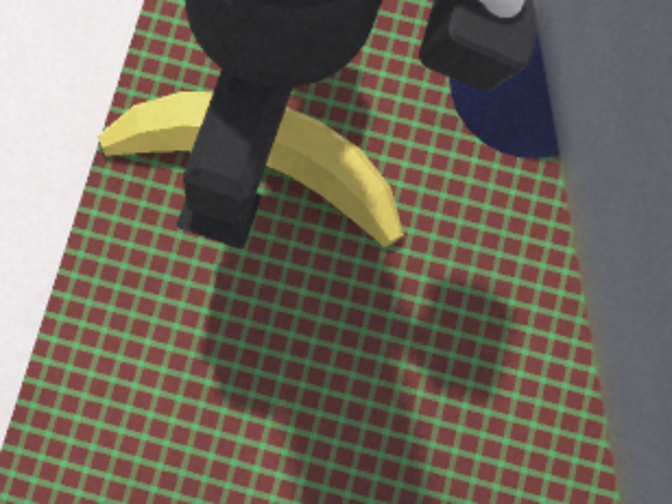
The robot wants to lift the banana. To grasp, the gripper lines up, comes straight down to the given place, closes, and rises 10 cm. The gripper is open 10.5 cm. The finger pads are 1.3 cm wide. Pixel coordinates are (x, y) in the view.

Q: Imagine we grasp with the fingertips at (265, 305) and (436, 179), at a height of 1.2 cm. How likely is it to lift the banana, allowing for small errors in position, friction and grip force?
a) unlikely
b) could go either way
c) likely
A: b
